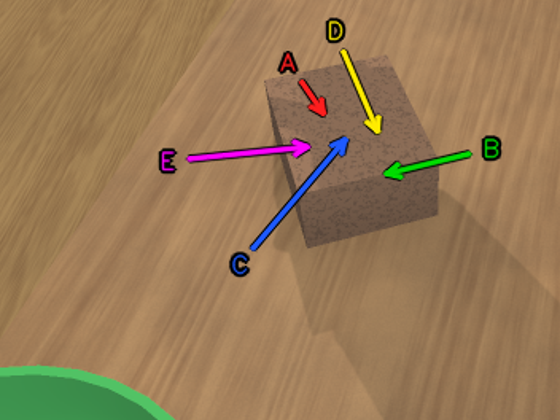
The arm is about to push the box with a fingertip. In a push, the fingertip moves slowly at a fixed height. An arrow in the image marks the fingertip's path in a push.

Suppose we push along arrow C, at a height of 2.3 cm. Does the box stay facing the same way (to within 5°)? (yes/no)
no
